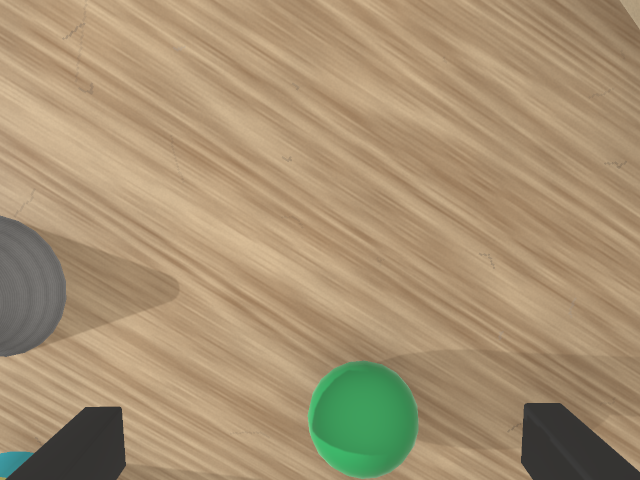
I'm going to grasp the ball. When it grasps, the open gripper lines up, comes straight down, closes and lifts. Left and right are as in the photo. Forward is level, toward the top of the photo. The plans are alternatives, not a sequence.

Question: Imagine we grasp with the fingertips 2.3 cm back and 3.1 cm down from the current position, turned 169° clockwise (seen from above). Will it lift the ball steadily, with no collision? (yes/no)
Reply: yes

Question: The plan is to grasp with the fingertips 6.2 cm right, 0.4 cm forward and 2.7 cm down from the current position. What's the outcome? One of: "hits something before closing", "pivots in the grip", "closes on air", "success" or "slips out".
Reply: hits something before closing

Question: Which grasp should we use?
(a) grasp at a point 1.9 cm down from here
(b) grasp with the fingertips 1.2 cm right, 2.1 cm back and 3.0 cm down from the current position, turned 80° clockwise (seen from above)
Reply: (b)

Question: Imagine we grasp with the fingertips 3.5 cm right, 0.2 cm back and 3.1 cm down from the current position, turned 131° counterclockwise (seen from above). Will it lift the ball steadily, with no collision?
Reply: No.
